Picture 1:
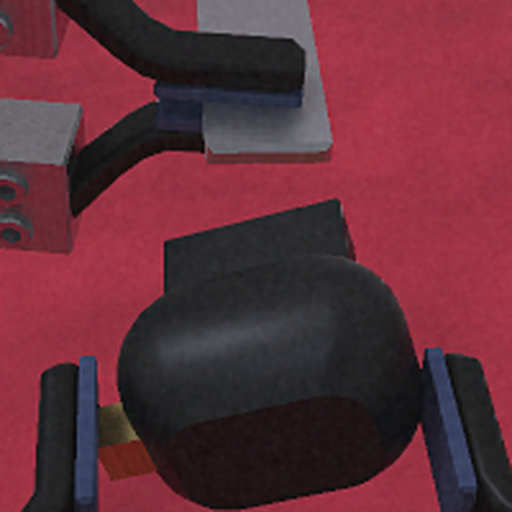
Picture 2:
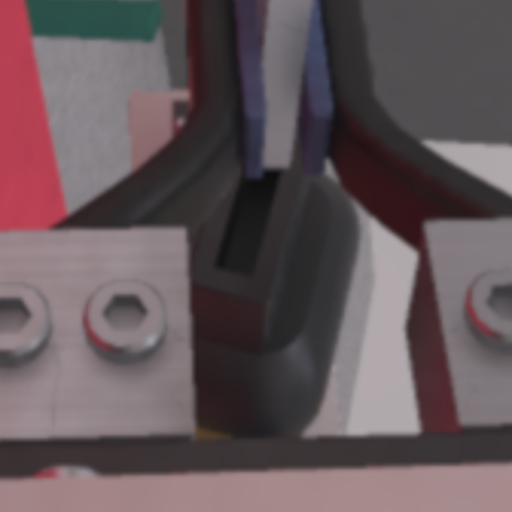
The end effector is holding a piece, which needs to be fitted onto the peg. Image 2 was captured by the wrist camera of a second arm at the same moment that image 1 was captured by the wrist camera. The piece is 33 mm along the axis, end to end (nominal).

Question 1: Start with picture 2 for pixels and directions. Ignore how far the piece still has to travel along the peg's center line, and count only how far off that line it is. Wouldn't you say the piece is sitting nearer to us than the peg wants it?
Yes

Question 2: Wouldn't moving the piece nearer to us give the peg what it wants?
No

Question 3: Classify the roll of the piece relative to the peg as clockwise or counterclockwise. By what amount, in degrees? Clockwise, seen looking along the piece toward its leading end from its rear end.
counterclockwise, 18 degrees

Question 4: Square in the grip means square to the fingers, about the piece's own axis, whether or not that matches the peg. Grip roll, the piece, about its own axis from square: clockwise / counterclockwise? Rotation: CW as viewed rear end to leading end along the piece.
counterclockwise
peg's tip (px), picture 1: (269, 157)
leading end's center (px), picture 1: (258, 244)
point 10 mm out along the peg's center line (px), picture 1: (275, 207)
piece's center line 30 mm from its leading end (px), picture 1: (275, 435)
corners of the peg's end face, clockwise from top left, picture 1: (213, 153), (326, 151), (325, 162), (212, 163)
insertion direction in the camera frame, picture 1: [-0.03, -0.69, 0.72]
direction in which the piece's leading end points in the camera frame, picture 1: [-0.01, -0.69, 0.73]
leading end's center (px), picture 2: (254, 198)
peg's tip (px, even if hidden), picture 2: (264, 93)
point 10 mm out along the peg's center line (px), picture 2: (258, 145)
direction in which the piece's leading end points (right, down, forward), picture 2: [0.01, -0.65, -0.76]
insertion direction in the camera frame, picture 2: [0.02, -0.64, -0.77]
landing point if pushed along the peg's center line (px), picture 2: (262, 117)
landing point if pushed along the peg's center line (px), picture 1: (250, 159)

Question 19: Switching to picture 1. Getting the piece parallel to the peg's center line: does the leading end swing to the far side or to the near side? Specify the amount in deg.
near side, 1 degree
